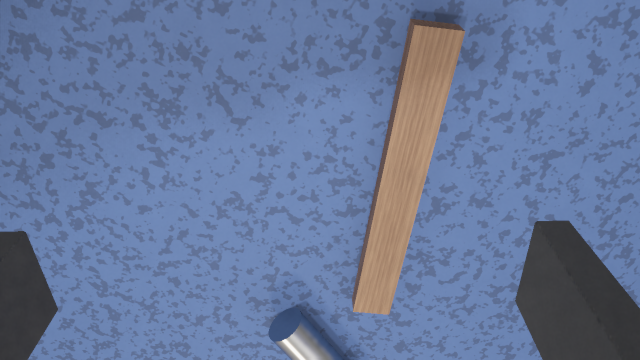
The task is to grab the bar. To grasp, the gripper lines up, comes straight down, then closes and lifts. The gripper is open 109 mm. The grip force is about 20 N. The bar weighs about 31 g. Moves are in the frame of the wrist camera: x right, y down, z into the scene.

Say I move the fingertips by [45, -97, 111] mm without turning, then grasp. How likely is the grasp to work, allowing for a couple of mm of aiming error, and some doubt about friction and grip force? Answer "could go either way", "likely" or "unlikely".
likely

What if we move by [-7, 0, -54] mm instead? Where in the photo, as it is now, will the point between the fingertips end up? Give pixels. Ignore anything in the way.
[189, 351]
